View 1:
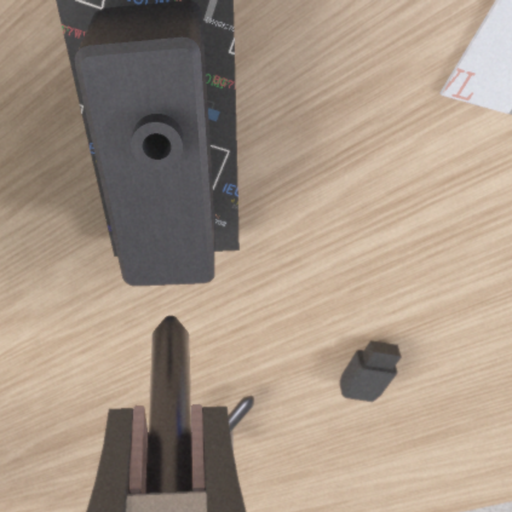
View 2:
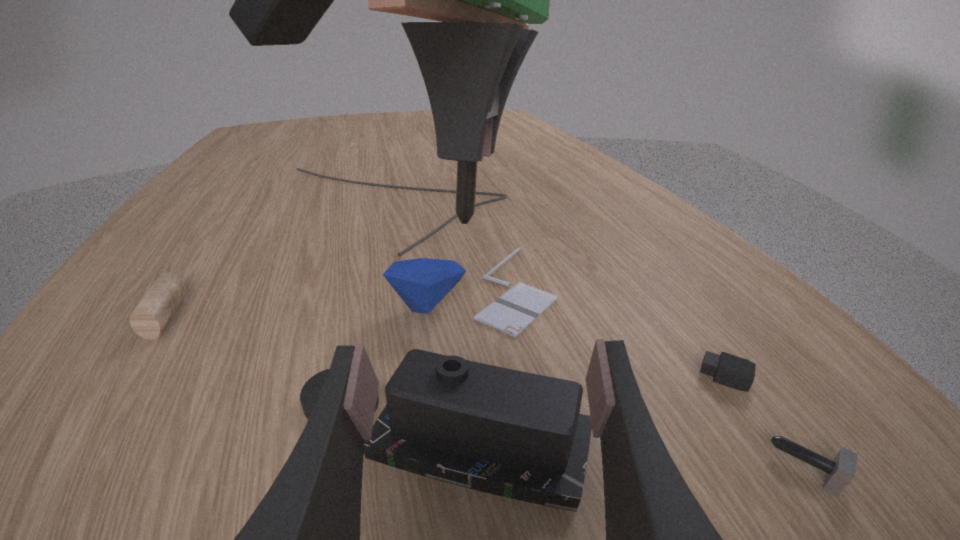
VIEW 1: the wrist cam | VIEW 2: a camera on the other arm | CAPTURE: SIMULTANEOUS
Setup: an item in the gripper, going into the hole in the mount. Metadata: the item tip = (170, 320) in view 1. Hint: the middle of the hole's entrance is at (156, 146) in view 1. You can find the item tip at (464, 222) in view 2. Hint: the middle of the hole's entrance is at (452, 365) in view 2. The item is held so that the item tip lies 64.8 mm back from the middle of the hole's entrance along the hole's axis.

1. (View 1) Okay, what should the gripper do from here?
Swing the item's rear end 3° to the left, pivoting on its leading end. Move the item 8 mm to the left and 1 mm nearer to the camera. Then slide it straight in.
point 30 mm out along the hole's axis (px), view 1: (147, 210)
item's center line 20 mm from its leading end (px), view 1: (170, 404)
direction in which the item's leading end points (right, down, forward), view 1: [0.01, -0.71, 0.70]
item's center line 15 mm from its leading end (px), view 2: (466, 184)
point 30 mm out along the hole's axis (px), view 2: (452, 308)
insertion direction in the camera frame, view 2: [-0.04, 0.87, 0.48]
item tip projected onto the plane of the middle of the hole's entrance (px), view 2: (461, 356)
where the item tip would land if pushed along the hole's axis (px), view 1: (183, 151)
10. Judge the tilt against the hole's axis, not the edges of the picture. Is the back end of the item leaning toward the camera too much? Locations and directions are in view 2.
No
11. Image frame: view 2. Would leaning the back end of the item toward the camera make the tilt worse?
No
